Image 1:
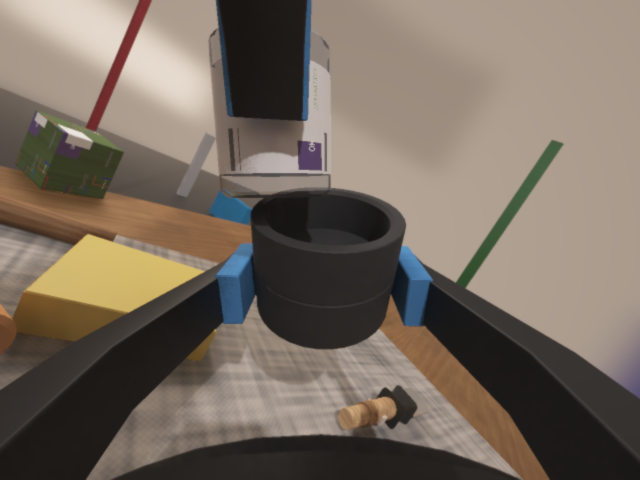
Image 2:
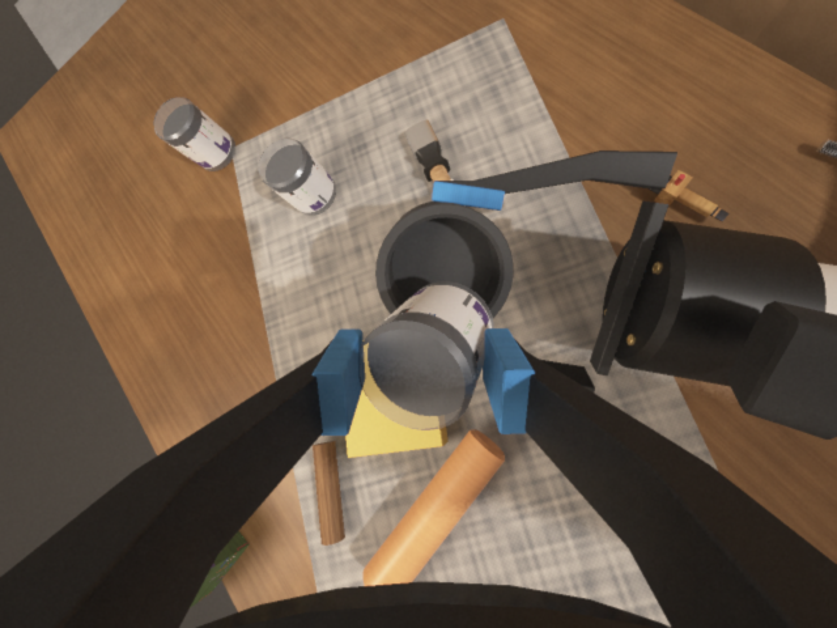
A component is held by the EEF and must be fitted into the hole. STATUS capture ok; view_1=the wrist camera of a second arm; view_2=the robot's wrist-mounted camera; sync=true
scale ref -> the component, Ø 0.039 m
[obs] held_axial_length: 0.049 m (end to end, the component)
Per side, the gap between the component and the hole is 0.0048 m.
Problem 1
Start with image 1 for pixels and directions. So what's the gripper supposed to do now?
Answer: Swing the component's back end 3° right and 18° to the near side, pivoting on its leading end. Shift the component 19 mm right. Then slide it straight in.
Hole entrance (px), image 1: (329, 211)
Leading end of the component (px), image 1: (277, 195)
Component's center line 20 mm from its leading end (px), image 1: (275, 138)
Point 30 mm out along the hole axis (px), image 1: (335, 131)
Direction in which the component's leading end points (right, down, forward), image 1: [0.01, 0.98, 0.19]
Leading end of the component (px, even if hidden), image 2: (449, 323)
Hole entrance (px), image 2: (444, 275)
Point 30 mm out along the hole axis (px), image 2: (449, 294)
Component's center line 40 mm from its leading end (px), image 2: (419, 367)
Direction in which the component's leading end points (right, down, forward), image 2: [0.30, -0.33, 0.89]
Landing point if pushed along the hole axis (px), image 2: (448, 318)
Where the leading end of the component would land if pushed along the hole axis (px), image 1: (278, 213)
